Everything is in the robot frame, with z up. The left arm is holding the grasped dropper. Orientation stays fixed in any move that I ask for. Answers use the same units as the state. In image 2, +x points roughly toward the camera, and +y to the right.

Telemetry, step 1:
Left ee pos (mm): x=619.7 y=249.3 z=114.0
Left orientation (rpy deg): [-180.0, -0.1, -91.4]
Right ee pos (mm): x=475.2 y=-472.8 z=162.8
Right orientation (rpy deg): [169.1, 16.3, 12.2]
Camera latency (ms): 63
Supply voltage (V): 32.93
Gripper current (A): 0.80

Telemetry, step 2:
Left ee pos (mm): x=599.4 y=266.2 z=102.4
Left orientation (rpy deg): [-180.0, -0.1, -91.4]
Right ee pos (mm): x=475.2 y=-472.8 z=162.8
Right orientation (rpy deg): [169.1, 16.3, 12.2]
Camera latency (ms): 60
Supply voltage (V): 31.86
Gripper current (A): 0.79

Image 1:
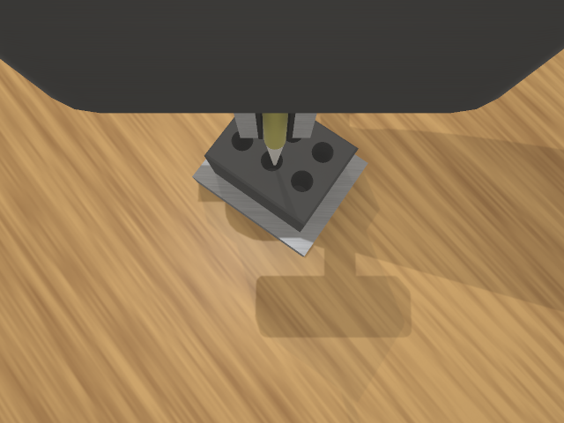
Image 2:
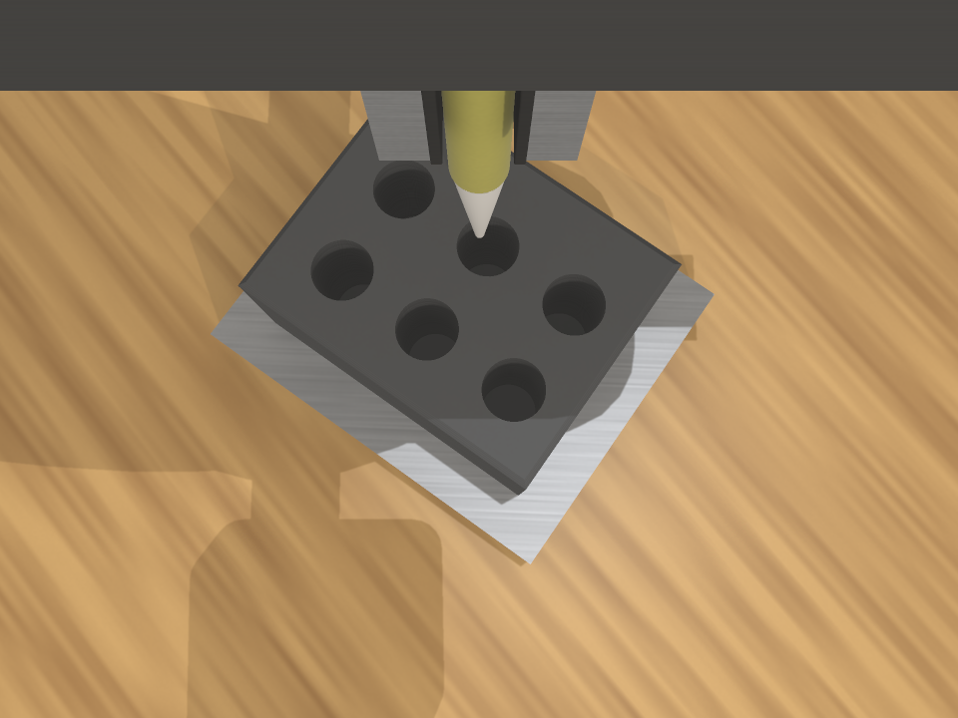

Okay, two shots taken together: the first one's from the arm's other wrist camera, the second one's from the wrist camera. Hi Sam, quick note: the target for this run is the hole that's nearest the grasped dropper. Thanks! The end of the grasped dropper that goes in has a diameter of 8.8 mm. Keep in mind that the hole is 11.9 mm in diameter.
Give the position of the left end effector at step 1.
x=619.7 y=249.3 z=114.0
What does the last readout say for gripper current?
0.79 A
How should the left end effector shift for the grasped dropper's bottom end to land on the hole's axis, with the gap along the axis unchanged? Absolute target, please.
x=601.6 y=267.7 z=102.4
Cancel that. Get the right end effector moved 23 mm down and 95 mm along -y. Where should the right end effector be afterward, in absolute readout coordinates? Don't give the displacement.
x=475.2 y=-567.8 z=139.8
